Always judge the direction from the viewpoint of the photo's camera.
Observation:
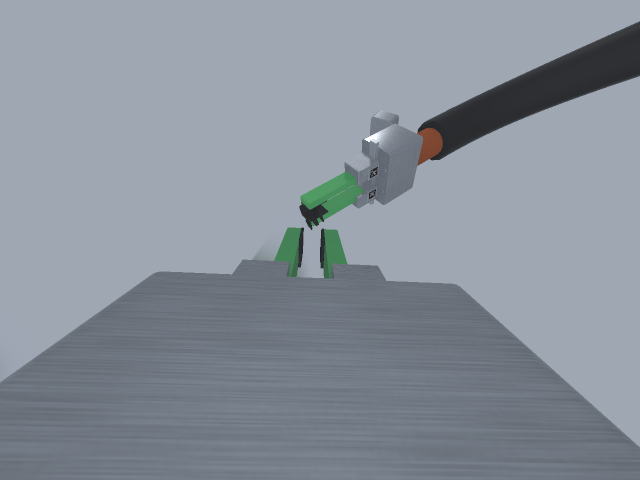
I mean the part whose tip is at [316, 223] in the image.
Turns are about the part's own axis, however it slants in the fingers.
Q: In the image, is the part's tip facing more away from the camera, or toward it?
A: Toward

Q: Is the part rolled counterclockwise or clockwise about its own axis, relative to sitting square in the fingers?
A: Counterclockwise

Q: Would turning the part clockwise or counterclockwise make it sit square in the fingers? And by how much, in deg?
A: Clockwise, 23°
